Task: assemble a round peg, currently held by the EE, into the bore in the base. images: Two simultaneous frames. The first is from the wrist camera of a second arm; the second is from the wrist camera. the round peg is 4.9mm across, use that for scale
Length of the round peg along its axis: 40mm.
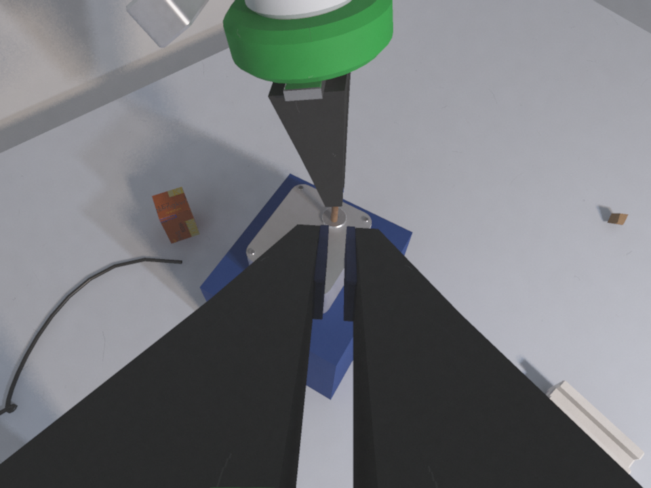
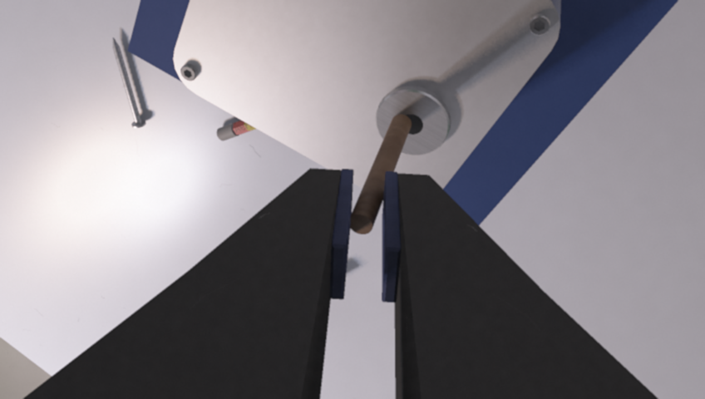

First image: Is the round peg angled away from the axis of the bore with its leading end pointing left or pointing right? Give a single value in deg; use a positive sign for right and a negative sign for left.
0.0

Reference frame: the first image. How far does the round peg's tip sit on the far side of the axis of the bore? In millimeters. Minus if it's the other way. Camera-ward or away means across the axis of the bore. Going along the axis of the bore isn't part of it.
-2

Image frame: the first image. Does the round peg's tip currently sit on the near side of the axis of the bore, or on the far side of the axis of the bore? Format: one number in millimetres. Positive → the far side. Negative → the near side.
-2
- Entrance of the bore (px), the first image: [334, 216]
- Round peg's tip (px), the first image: [334, 219]
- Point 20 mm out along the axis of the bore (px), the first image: [335, 200]
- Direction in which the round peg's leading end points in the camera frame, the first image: [-0.03, 0.50, 0.86]
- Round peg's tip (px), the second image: [401, 123]
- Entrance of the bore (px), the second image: [411, 124]
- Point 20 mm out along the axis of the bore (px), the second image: [394, 170]
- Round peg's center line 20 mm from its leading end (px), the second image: [383, 168]
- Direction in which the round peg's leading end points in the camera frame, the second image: [0.26, -0.59, 0.77]
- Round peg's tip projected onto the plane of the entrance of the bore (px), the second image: [401, 122]
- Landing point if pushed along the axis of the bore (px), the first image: [334, 219]
